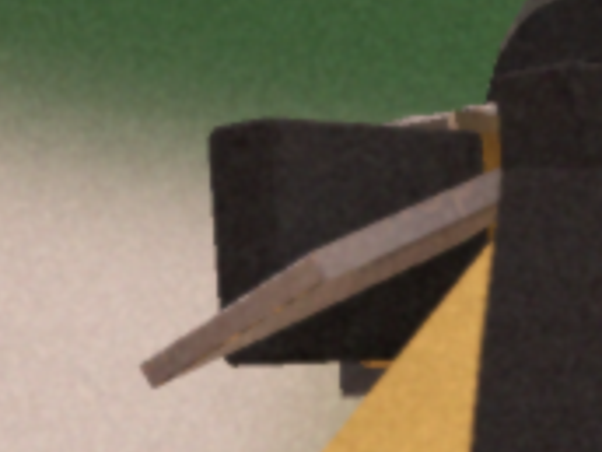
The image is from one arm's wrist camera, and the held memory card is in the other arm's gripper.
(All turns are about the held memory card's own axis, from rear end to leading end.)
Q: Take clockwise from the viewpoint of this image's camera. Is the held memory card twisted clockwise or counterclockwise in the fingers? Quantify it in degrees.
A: counterclockwise, 16.3°

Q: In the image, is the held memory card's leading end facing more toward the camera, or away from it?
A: toward
